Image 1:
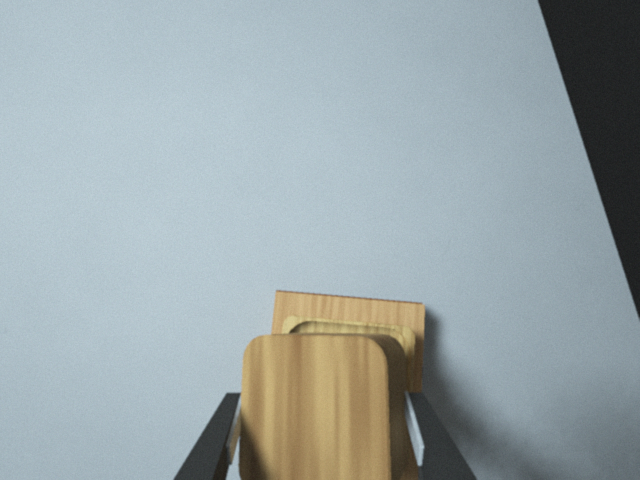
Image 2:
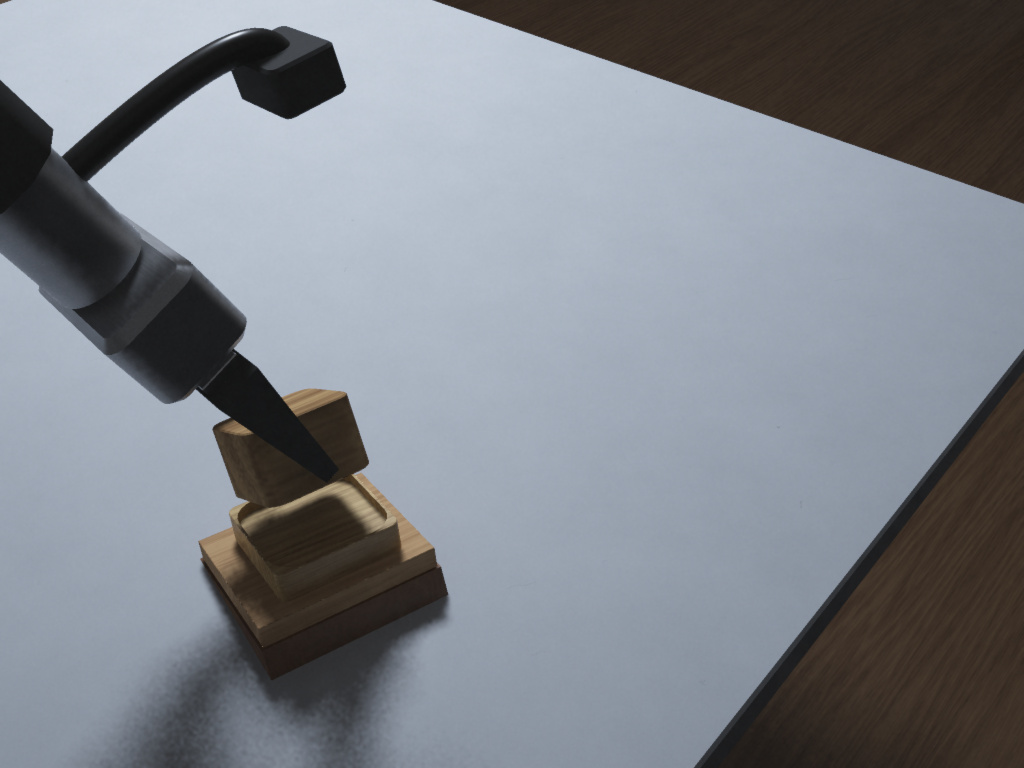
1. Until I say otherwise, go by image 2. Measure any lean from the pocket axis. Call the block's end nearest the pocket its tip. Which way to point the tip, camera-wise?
Away from the camera.
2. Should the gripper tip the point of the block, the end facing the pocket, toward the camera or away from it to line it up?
Away from it
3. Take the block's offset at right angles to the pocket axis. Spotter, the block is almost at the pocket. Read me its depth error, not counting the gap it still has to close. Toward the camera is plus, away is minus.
-2.0 mm
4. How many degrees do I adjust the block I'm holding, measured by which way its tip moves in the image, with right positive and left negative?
-6°
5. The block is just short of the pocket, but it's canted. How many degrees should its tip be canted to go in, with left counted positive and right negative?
+6°
